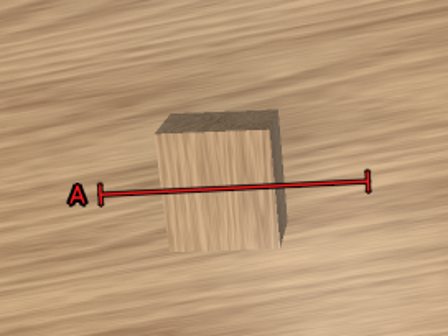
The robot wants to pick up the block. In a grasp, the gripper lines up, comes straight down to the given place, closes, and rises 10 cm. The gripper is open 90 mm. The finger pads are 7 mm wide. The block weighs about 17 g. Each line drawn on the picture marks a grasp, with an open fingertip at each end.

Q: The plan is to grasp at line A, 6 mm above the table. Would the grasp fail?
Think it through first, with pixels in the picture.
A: Open fingertips: [100, 194] and [367, 181]
Way in: clear.
The fingers overlap it by 14 mm from their tips.
Width at the pads: 35 mm
Once gripped, the pads press on it head-on.
Weight: about 17 g
Center of mass: [224, 180], 5 mm horizontally from the middle of where it's gripped
The pads can hold that.
Answer: No
